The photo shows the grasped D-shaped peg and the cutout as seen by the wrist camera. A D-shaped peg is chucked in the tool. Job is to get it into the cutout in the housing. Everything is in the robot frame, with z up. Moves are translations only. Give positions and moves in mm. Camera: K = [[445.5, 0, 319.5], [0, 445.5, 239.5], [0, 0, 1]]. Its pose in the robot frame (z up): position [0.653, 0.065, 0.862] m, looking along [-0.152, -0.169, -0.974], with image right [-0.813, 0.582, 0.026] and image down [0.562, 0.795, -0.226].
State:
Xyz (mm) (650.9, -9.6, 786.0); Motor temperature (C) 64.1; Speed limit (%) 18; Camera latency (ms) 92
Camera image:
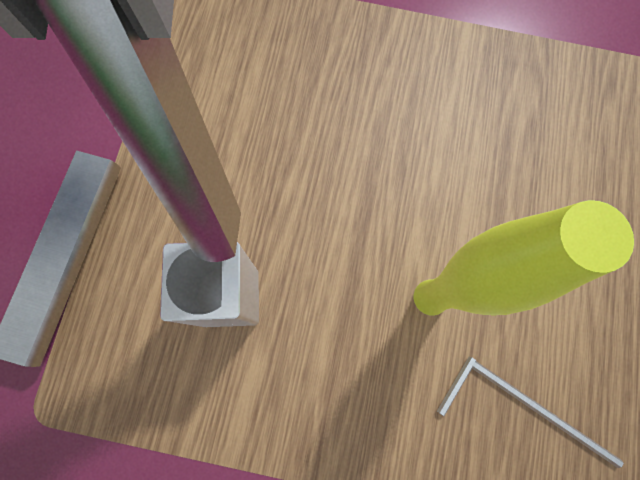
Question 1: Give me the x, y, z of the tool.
(650.9, -9.6, 786.0)

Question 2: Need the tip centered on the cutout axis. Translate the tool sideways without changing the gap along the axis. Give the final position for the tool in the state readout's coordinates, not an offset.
(665.9, -3.9, 786.0)
